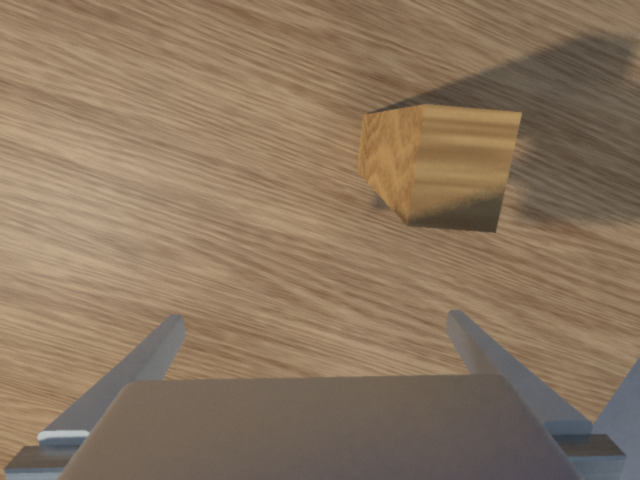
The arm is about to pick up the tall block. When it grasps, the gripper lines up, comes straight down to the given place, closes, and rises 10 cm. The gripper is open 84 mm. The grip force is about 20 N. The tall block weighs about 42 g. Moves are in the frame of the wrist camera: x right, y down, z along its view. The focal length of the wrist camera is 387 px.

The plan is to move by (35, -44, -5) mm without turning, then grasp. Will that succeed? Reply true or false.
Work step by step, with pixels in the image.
Open fingertips: (293, 184) and (564, 181)
Their height above the table: 85 mm
Way in: clear.
The fingers overlap it by 28 mm from their tips.
Width at the pads: 22 mm
Once gripped, the pads press on it head-on.
Weight: about 42 g
Center of mass: (406, 153), 7 mm horizontally from the middle of where it's gripped
The pads can hold that.
Answer: true

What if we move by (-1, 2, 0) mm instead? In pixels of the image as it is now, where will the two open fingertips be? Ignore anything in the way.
(182, 332) and (445, 327)

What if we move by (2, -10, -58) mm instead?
(75, 341) and (565, 332)

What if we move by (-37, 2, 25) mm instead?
(109, 316) and (329, 312)

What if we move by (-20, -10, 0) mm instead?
(122, 295) and (385, 291)

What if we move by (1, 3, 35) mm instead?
(217, 315) and (422, 311)

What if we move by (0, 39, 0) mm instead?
(184, 449) and (446, 443)

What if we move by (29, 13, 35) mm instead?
(285, 340) and (489, 336)

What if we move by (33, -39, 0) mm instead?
(287, 203) and (548, 199)
